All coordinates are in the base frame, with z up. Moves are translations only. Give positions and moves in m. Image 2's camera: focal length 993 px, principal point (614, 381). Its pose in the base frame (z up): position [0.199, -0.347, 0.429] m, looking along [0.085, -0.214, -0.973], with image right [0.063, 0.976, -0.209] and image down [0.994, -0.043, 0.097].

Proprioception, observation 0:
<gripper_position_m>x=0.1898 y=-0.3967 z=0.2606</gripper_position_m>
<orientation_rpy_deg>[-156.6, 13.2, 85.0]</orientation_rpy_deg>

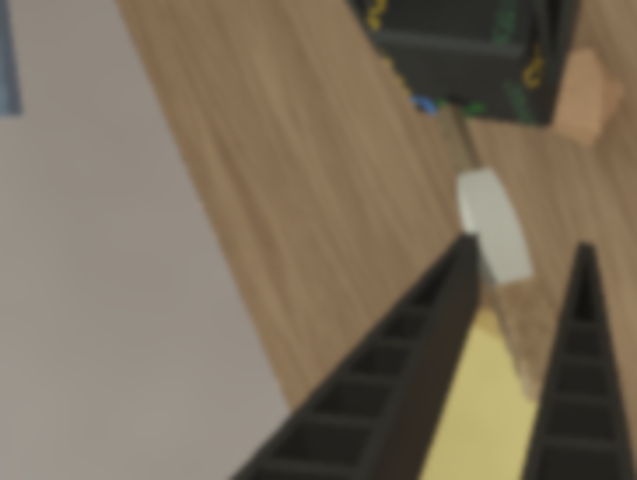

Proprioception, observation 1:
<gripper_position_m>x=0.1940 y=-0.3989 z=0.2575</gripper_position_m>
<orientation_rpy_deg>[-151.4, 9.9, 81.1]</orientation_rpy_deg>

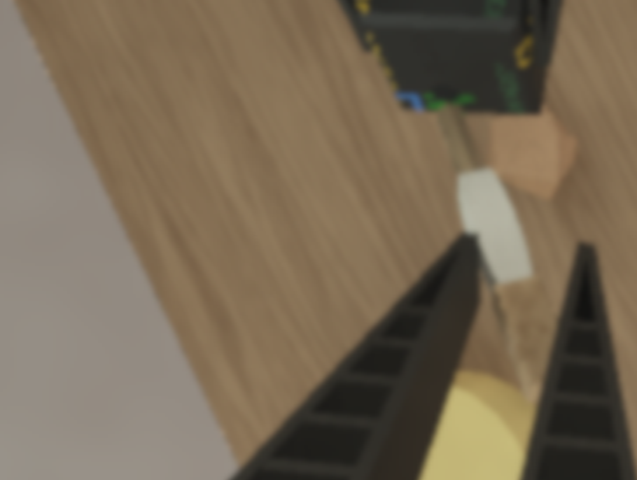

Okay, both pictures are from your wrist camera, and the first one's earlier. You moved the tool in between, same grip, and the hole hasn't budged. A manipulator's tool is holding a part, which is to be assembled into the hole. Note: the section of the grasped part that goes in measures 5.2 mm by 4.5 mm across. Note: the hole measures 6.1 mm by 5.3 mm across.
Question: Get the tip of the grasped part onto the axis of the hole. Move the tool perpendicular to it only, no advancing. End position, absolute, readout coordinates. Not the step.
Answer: x=0.1938 y=-0.4000 z=0.2576
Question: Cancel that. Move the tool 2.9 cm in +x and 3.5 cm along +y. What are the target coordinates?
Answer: x=0.2230 y=-0.3639 z=0.2575
